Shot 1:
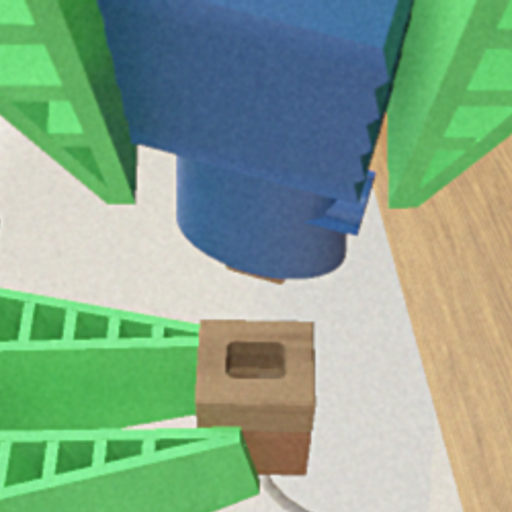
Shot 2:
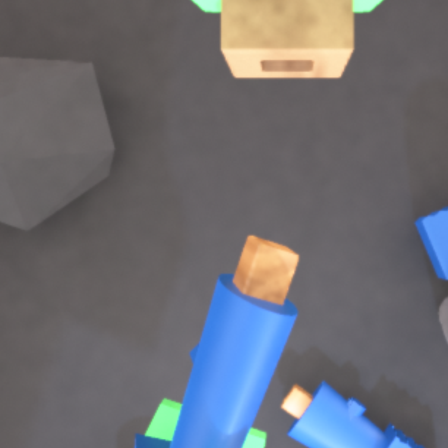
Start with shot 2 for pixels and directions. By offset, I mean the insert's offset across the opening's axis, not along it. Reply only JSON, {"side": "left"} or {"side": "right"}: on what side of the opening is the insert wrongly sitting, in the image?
{"side": "left"}
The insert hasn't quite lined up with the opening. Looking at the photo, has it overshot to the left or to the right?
It has overshot to the left.
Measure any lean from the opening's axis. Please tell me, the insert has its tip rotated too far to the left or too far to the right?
Too far to the right.
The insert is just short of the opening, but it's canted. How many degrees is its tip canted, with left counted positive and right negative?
-19°
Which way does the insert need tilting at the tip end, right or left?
Left
